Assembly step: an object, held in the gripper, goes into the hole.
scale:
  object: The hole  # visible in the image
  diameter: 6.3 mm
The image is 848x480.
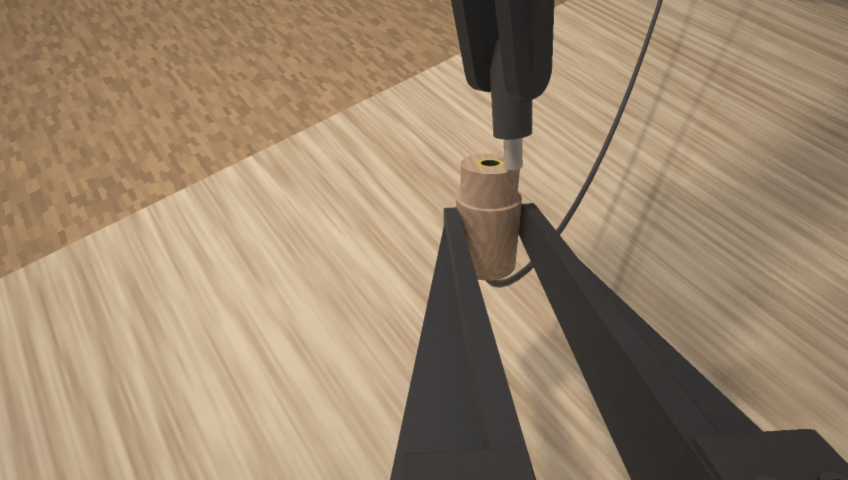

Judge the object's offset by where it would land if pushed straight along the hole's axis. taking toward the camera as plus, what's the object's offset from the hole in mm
+7.4 mm

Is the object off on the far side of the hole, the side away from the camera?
No

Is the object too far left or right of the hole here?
right

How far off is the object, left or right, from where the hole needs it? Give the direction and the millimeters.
7.5 mm right

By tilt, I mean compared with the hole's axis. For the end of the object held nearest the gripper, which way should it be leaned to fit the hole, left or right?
right

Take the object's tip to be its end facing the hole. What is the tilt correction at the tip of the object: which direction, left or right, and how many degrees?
Left, 6°

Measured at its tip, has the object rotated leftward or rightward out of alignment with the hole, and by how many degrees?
Rightward, 6°
